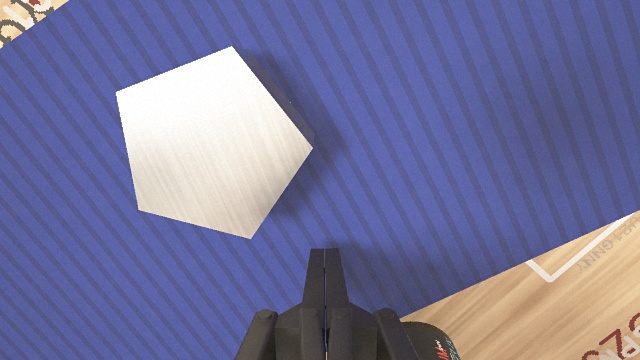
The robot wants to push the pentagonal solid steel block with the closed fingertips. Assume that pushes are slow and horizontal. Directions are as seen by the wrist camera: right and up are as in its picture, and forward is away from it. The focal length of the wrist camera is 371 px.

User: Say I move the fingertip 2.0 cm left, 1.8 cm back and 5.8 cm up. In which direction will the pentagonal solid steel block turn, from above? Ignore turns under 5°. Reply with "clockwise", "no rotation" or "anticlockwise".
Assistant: anticlockwise

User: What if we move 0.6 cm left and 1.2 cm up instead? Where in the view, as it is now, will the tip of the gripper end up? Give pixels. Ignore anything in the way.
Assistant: [311, 243]

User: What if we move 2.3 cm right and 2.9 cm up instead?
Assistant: [374, 206]
